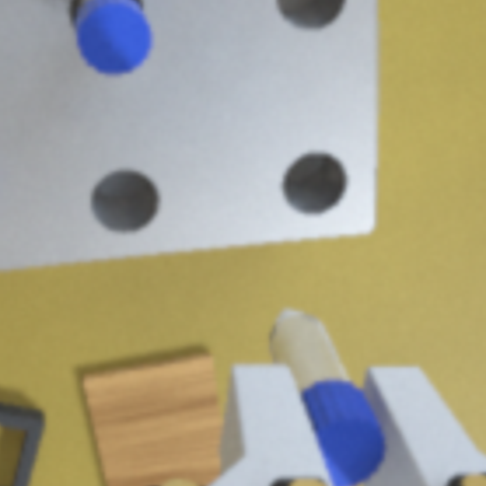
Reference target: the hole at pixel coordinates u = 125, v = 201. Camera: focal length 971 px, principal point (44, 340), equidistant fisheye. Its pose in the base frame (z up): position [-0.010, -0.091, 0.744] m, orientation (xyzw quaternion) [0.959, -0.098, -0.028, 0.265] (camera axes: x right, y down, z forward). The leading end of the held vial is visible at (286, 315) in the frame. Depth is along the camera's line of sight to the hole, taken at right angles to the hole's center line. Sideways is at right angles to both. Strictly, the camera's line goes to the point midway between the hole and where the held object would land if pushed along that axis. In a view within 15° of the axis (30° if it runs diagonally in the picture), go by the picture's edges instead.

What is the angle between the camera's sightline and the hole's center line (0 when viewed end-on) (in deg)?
23°

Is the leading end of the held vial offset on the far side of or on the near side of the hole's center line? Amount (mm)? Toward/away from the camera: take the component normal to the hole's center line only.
Far side, 14.8 mm

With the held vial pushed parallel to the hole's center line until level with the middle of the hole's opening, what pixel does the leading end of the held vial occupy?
(250, 232)

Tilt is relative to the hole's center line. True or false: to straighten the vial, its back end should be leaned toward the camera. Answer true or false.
false

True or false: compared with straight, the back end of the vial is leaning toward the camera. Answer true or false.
true

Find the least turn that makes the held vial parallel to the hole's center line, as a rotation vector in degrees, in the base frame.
[2, 1, 0]

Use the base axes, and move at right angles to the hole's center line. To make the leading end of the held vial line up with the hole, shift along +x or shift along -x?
-x

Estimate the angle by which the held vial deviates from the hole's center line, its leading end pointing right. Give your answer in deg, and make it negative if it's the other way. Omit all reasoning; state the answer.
0

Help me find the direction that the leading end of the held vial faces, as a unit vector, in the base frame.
[0.01, -0.04, -1.00]

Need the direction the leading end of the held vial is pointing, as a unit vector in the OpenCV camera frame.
[0.02, -0.48, 0.88]

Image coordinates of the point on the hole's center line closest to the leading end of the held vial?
(140, 282)

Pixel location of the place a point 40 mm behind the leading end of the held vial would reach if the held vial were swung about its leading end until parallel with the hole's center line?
(346, 459)
